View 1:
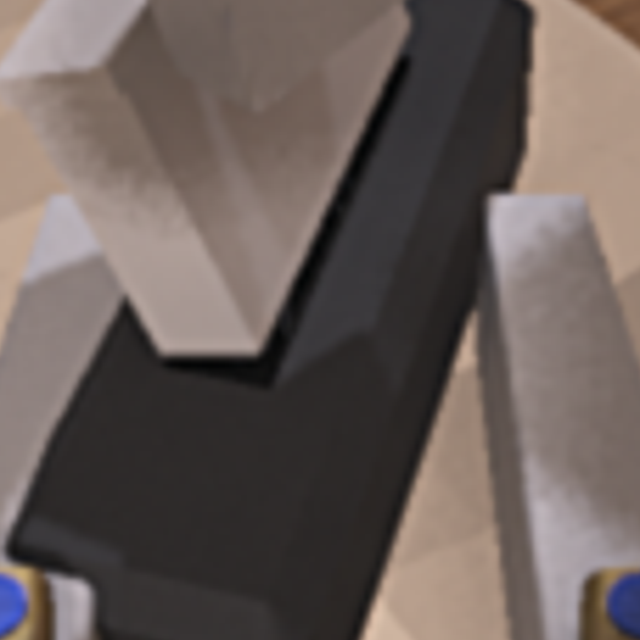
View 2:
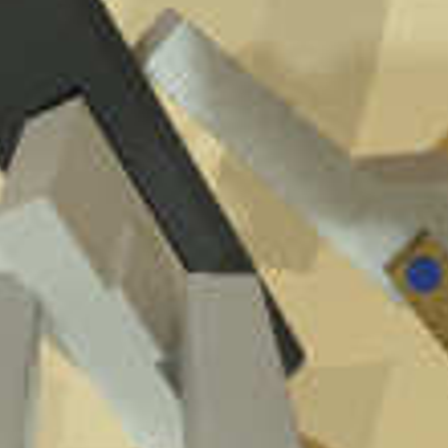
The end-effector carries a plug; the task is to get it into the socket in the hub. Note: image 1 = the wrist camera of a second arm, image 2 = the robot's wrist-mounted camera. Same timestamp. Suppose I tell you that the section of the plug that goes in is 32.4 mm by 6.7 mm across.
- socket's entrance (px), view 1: (299, 199)
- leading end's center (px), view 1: (298, 179)
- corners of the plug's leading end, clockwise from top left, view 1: (327, 37), (412, 27), (261, 355), (163, 357)
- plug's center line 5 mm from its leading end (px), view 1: (270, 119)
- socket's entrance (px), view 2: (123, 217)
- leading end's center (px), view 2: (126, 224)
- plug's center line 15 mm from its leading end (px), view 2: (109, 302)
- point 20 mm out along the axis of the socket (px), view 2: (155, 297)
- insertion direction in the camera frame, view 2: [-0.16, -0.51, 0.85]
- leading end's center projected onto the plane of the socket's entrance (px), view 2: (123, 217)
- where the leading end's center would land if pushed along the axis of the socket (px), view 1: (299, 199)
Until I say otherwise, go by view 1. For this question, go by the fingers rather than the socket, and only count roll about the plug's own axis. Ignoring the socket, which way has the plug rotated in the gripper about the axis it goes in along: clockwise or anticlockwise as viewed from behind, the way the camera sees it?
anticlockwise
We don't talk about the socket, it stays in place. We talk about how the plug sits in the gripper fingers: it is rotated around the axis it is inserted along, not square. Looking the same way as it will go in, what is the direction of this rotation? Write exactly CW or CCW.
CCW
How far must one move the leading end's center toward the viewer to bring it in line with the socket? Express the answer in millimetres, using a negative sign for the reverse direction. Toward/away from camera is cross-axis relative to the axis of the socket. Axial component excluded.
0.0
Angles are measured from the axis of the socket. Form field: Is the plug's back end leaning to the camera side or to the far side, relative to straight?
The back end leans 7° to the far side.
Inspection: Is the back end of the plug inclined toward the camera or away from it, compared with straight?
The back end is inclined 7° away from the camera.
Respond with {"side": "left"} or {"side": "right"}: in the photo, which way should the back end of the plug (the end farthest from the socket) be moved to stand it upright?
{"side": "right"}
